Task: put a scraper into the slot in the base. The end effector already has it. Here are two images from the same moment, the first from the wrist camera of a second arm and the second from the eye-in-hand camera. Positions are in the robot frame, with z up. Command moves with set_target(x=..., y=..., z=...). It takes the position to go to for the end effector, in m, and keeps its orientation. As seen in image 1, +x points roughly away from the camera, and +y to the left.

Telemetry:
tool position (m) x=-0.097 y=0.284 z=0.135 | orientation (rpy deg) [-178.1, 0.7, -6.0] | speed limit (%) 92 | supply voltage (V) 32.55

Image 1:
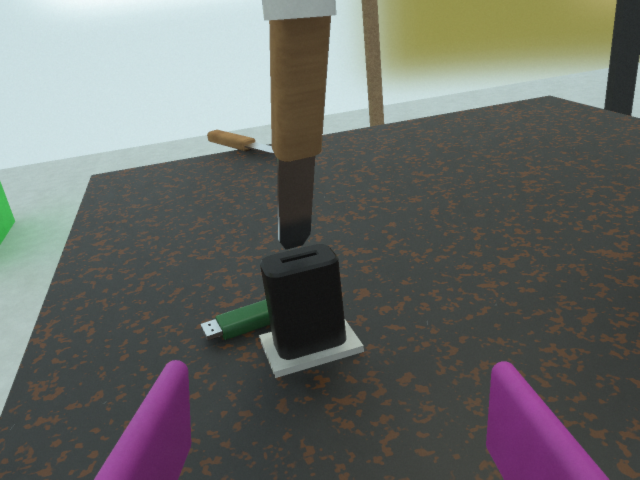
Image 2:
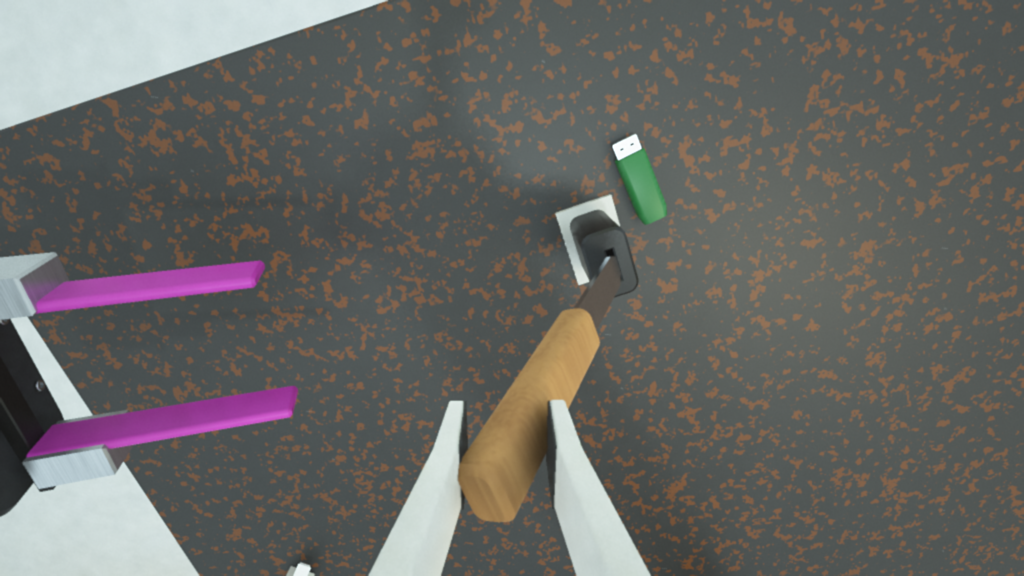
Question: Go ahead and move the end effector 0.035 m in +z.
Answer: set_target(x=-0.097, y=0.284, z=0.170)
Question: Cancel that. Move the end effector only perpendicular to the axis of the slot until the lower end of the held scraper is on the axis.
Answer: set_target(x=-0.098, y=0.282, z=0.135)
